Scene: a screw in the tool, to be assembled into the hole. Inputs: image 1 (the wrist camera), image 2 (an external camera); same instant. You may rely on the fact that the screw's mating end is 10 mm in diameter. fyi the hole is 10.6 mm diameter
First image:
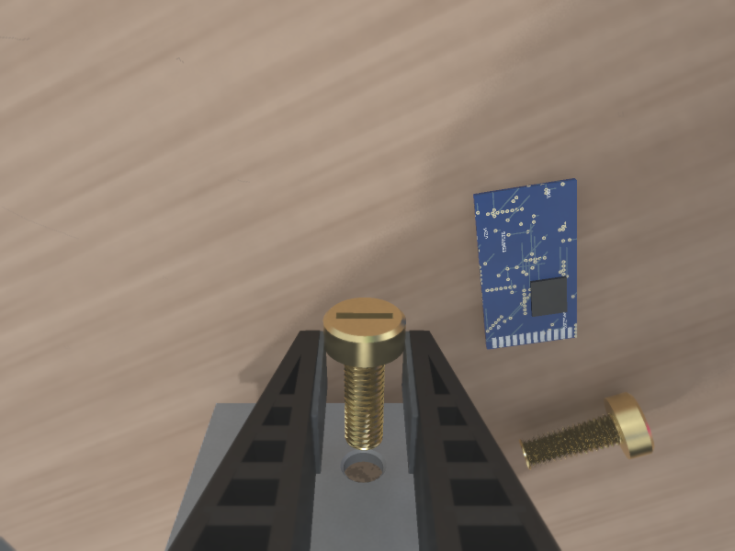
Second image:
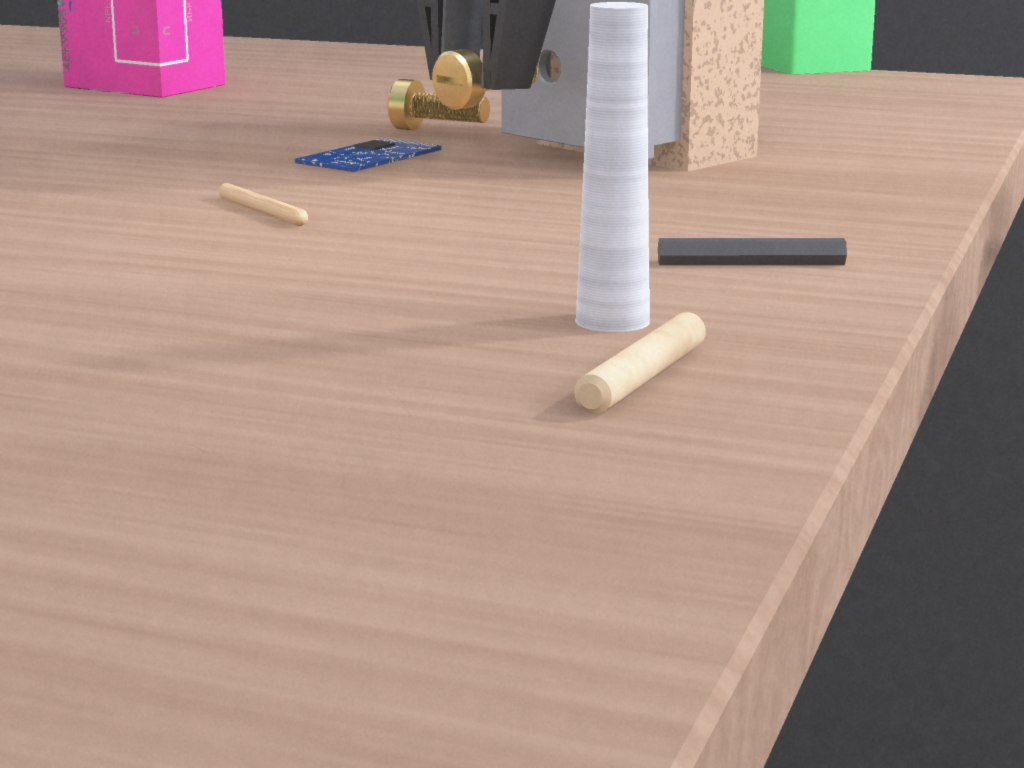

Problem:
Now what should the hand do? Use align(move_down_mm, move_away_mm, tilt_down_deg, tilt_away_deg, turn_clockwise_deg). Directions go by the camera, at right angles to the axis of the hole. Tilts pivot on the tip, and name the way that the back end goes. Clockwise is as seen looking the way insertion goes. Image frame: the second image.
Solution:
align(0.1, -0.2, 0, 0, 0)
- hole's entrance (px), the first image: (363, 465)
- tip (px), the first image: (364, 437)
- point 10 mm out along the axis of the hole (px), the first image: (363, 436)
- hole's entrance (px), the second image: (548, 67)
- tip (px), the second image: (528, 70)
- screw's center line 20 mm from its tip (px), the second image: (486, 75)
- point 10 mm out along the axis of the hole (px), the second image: (528, 70)
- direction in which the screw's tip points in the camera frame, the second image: [0.71, -0.22, 0.67]
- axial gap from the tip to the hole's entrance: 9.6 mm
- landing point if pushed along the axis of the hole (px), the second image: (548, 67)
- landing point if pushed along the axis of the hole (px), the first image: (364, 465)
